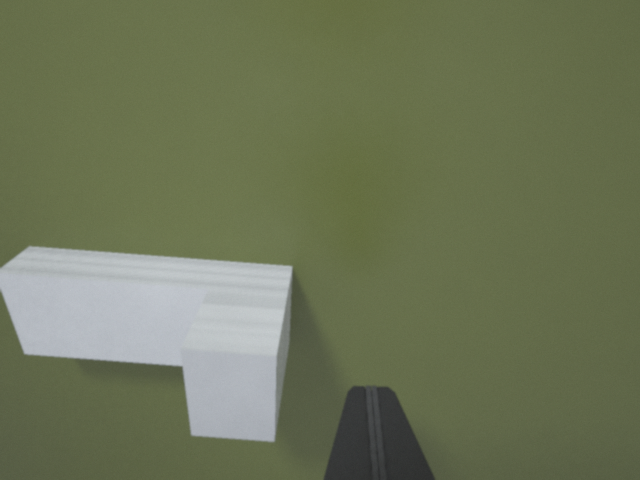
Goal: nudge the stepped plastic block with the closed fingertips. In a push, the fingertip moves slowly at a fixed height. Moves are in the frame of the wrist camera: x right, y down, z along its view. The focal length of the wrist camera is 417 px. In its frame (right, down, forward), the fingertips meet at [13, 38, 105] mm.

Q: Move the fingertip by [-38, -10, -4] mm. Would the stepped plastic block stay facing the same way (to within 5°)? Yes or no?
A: No

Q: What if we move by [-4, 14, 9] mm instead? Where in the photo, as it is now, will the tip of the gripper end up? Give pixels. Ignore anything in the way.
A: [351, 431]
